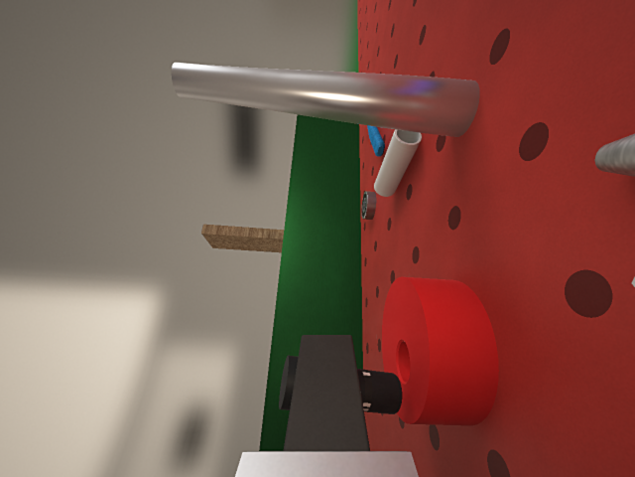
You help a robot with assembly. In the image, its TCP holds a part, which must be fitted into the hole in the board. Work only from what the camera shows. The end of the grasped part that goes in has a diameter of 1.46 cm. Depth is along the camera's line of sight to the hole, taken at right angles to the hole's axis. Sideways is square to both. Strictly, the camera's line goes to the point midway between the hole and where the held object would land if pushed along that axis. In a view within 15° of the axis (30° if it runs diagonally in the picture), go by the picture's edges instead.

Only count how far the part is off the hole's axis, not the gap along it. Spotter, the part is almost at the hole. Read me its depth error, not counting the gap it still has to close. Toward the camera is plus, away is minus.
+4 mm

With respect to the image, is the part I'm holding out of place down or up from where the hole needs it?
down

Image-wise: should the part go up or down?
Up

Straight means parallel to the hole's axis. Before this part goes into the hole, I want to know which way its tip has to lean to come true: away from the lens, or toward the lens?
Toward the lens

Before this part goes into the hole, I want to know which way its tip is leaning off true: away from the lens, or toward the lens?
Away from the lens

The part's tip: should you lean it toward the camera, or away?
toward

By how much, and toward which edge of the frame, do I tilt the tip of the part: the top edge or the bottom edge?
4° toward the top edge

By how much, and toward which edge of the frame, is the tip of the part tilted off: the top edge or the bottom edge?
4° toward the bottom edge
